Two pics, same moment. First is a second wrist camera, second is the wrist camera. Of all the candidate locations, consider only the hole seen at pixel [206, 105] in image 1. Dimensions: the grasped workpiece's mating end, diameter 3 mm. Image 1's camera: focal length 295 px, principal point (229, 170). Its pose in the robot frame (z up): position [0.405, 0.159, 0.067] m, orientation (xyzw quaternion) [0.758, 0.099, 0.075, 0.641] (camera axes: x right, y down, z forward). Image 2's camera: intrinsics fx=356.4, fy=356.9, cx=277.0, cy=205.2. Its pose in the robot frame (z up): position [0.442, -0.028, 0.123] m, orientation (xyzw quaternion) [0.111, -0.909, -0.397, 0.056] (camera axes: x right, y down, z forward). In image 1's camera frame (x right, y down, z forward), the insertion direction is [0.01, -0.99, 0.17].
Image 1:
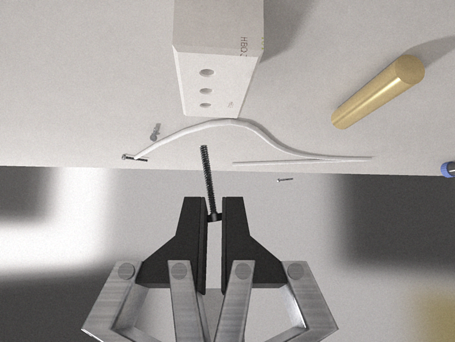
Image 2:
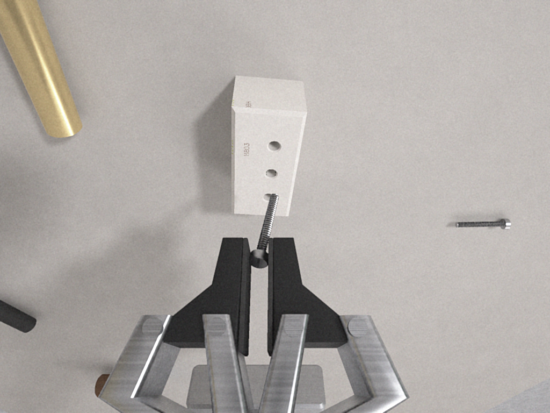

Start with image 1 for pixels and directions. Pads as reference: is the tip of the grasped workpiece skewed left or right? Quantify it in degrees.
left, 9.4°
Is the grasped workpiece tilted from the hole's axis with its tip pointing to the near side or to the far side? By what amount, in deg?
near side, 1.0°
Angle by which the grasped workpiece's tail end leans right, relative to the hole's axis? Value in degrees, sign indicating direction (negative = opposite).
10.3
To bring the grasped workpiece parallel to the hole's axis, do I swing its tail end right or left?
left
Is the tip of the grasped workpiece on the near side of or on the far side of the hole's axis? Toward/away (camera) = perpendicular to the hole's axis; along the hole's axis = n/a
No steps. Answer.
near side
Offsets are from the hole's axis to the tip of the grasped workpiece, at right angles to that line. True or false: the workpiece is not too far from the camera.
True
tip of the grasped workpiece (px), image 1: (203, 145)
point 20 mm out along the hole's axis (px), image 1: (204, 154)
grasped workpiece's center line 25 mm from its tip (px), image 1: (214, 214)
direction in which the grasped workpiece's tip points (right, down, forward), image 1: [-0.16, -0.98, 0.13]
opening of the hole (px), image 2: (274, 146)
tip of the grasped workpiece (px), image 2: (274, 196)
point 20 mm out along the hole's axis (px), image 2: (274, 186)
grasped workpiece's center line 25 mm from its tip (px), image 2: (259, 255)
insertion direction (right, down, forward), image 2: [-0.01, -0.73, 0.68]
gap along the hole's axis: 18 mm
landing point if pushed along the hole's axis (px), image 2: (274, 161)
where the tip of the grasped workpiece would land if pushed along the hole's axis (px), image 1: (204, 98)
